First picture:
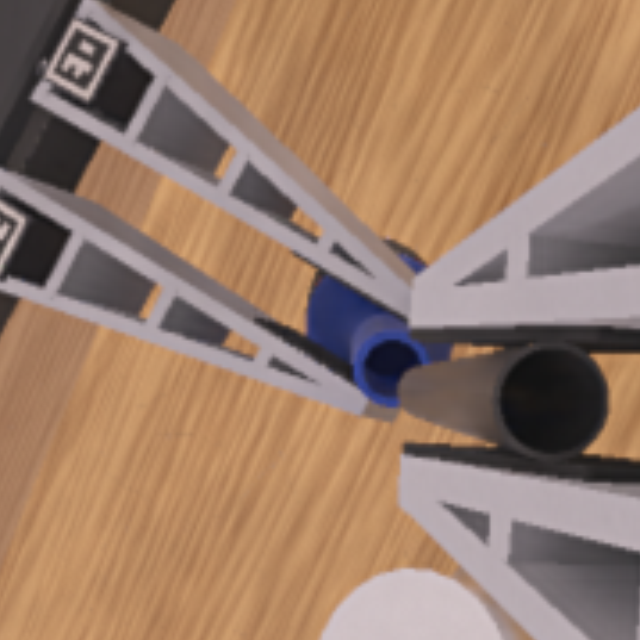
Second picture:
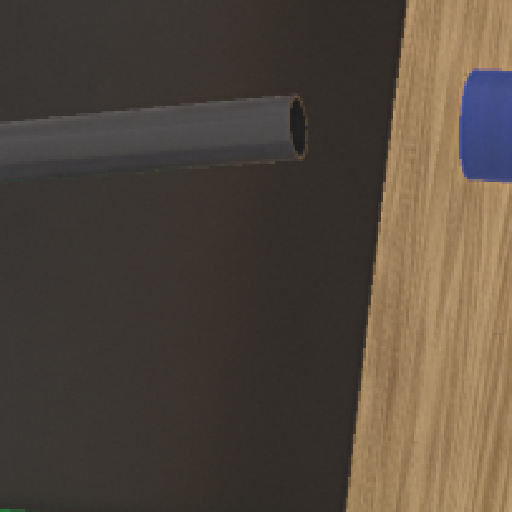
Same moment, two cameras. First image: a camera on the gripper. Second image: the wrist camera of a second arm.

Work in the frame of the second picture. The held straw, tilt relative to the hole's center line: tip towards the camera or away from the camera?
away
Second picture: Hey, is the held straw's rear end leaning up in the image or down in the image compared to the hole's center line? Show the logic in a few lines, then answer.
Tip at (298, 127)
30 mm back along its center line: (114, 142)
If it were straight, that would be at (120, 116)
The difference has a component of 26.6 px down in the image
At about 6.41 px/mm, that's 26.6 / 6.41 = 4.1 mm
Its rear end leans asin(4.1 / 30) = 8° that way, so its tip points up in the image
Answer: down
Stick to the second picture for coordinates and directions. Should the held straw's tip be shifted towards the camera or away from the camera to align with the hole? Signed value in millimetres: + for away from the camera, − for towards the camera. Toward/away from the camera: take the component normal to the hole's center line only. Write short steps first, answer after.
Tip at (298, 127), hole at (469, 124)
Gap along the axis ≈ 26.5 mm
Pushed straight in, it lands at (475, 138)
Its miss has a component of 5.9 px away from the camera
Scale that way ≈ 1.39 px/mm
Offset = 5.9 / 1.39 = 4.2 mm
Answer: -4.2
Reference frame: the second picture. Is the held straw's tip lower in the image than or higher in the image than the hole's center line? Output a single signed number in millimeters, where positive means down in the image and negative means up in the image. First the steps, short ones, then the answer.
Tip at (298, 127), hole at (469, 124)
Gap along the axis ≈ 26.5 mm
Pushed straight in, it lands at (475, 138)
Its miss has a component of 13.7 px down in the image
Scale that way ≈ 7.17 px/mm
Offset = 13.7 / 7.17 = 1.9 mm
Answer: +1.9
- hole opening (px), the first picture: (392, 369)
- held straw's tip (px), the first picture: (424, 392)
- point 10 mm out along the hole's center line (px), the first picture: (394, 376)
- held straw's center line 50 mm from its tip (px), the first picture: (445, 393)
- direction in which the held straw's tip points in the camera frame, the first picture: [0.10, 0.00, 1.00]
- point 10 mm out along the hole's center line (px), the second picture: (399, 120)
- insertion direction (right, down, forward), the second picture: [0.97, 0.06, -0.23]
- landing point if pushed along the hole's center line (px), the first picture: (416, 371)
